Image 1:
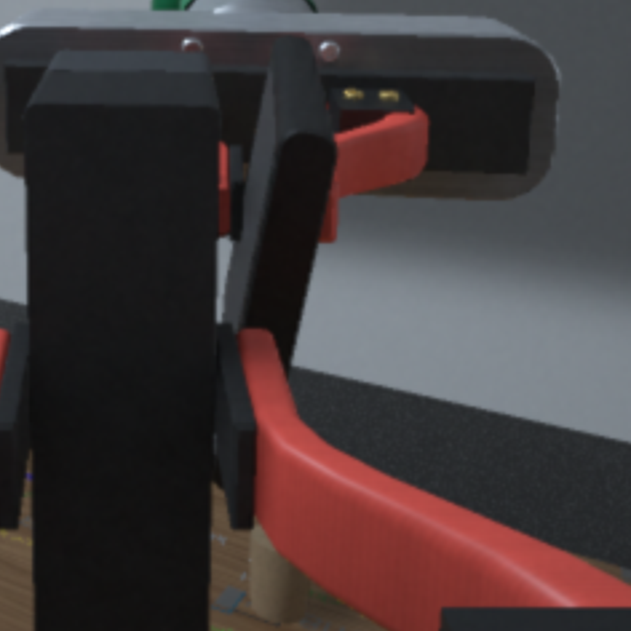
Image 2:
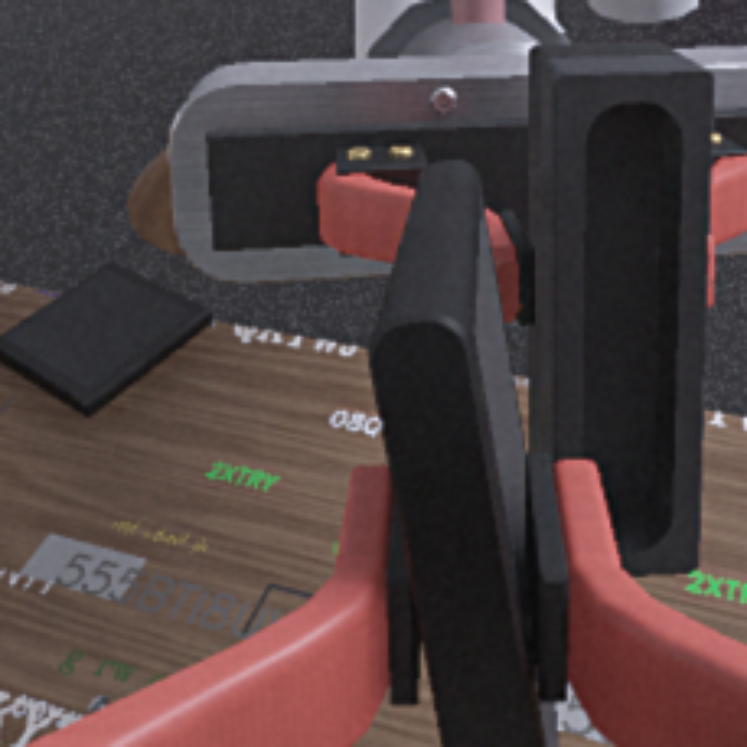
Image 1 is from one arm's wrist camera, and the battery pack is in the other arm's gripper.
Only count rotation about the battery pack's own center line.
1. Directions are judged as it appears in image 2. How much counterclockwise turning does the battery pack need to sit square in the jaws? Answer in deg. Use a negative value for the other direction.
-9
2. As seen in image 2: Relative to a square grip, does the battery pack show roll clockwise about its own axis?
no
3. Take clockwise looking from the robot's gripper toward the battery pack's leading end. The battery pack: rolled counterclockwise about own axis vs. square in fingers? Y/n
yes
